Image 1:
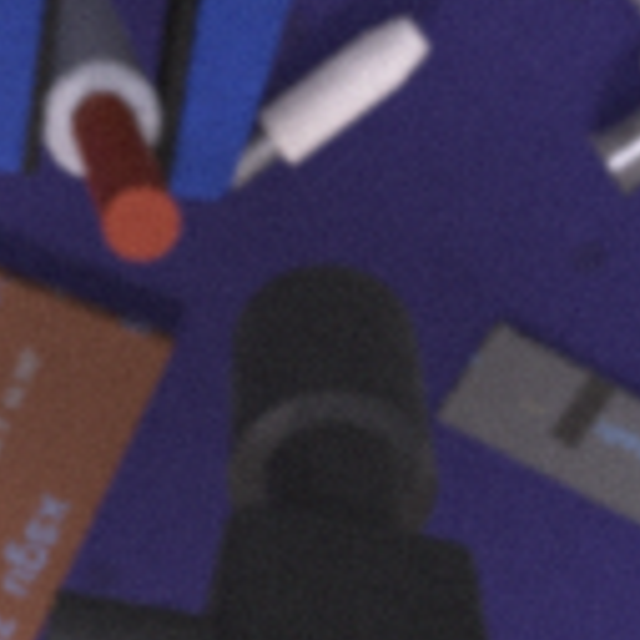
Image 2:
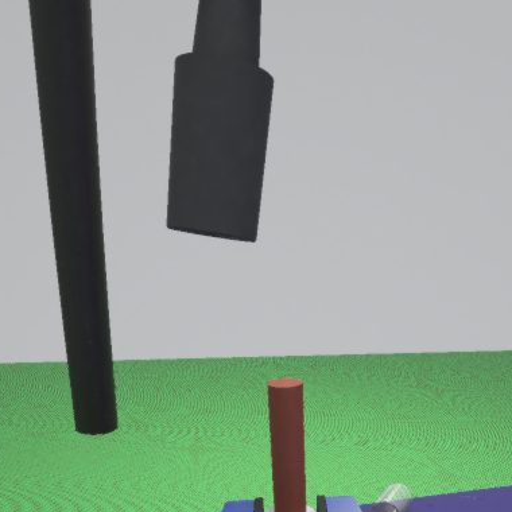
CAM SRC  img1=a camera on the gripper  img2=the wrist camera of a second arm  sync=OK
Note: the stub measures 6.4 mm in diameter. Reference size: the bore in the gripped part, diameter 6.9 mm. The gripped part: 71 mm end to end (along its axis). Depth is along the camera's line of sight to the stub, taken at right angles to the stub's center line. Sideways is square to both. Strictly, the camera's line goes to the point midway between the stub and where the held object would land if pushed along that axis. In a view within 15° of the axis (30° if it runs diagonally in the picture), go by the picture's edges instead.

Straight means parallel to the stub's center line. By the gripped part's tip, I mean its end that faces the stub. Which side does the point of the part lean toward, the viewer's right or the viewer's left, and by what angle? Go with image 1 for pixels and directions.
The viewer's right, 10°
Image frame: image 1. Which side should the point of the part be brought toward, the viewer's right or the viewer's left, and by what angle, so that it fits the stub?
The viewer's left, 10°
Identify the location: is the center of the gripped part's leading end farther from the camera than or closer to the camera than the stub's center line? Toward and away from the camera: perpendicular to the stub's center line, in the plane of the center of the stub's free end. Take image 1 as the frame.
Farther
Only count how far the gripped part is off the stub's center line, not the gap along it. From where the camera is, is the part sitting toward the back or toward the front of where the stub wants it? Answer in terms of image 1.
back
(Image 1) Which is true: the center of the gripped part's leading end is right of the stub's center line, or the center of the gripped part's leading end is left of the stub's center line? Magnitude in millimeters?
Right, 9.1 mm
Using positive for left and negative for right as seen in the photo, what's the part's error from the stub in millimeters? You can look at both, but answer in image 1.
-9.1 mm
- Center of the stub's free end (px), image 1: x=141, y=224
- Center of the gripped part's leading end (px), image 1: x=324, y=349
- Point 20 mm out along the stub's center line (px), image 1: x=178, y=319
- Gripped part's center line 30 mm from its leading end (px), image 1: x=336, y=554
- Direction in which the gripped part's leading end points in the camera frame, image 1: [-0.02, -0.56, 0.83]
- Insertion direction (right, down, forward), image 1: [-0.20, -0.54, 0.82]
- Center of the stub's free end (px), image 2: x=285, y=382
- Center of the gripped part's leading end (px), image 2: x=211, y=235
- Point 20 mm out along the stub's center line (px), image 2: x=279, y=260
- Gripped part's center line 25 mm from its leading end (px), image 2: x=227, y=40
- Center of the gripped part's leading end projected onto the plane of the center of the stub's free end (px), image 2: x=225, y=386
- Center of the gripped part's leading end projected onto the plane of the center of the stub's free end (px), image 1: x=264, y=232
